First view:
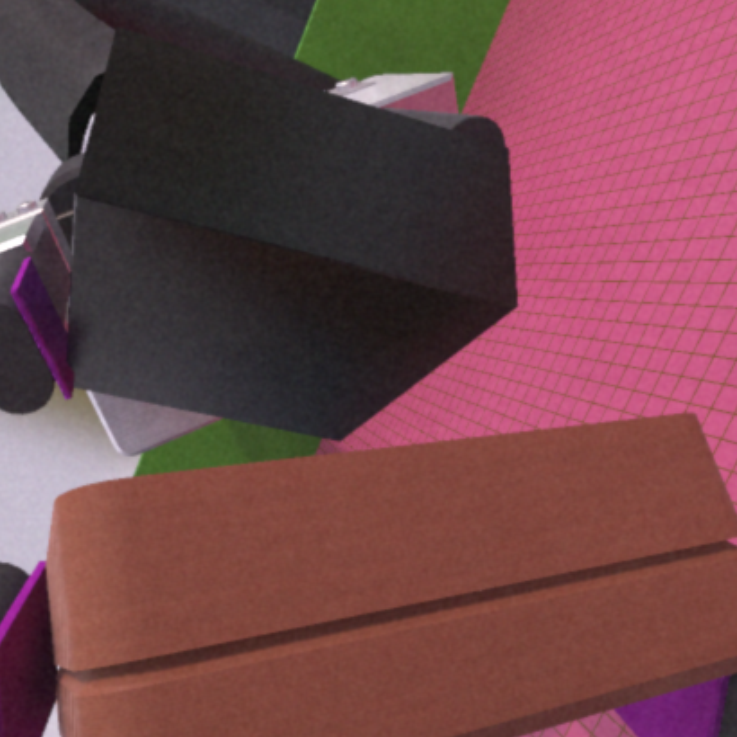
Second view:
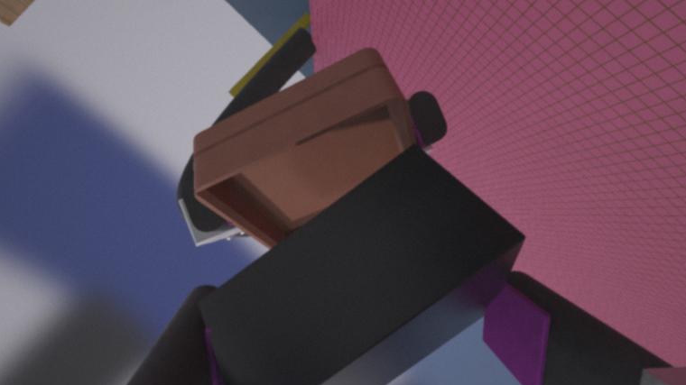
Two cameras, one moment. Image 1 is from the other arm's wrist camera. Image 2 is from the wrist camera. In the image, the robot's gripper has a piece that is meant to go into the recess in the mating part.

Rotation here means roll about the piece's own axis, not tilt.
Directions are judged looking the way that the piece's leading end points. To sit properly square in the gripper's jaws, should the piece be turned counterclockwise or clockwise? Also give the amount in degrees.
clockwise, 22.9°
